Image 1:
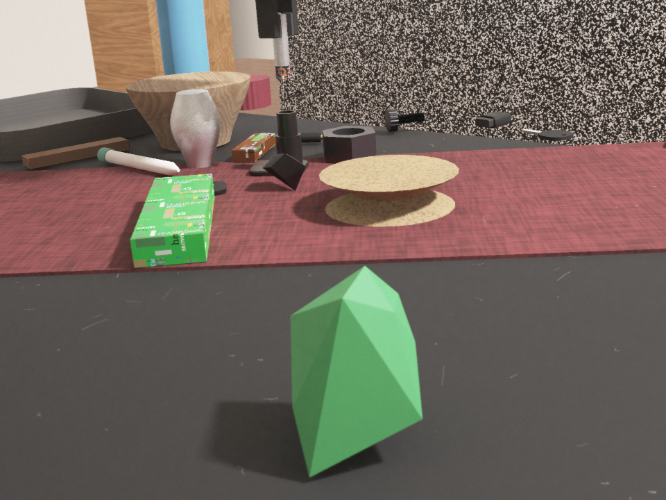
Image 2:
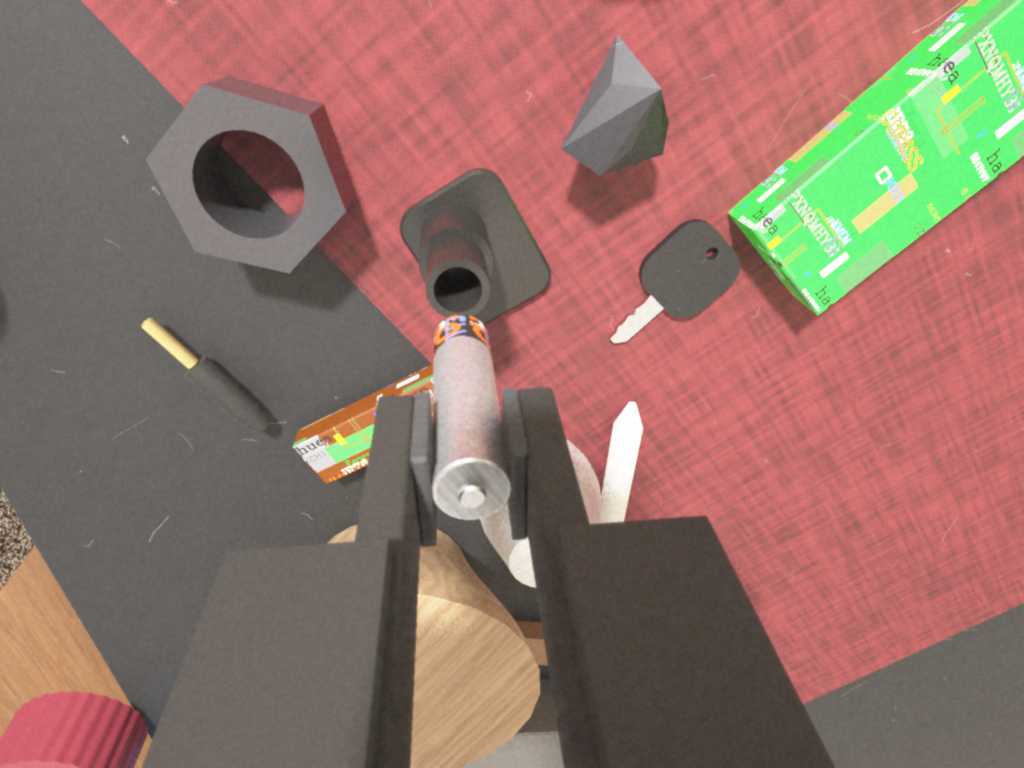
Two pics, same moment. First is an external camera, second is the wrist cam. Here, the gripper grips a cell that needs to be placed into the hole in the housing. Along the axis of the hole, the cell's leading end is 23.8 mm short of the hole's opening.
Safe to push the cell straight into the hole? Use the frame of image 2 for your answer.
Yes. It's lined up and straight, so slide it straight in.
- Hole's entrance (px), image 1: [286, 112]
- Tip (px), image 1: [283, 78]
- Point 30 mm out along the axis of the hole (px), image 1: [282, 69]
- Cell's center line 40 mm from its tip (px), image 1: [278, 20]
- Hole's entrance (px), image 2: [457, 290]
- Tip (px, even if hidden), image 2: [461, 338]
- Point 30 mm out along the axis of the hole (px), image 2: [462, 353]
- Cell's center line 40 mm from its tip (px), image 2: [470, 472]
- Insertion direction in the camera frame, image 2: [-0.10, -0.52, 0.85]
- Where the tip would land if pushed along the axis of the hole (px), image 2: [457, 290]
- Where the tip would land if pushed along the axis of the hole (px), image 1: [286, 112]
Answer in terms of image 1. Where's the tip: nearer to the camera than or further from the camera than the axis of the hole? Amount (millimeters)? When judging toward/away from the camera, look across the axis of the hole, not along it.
Further, 0.1 mm
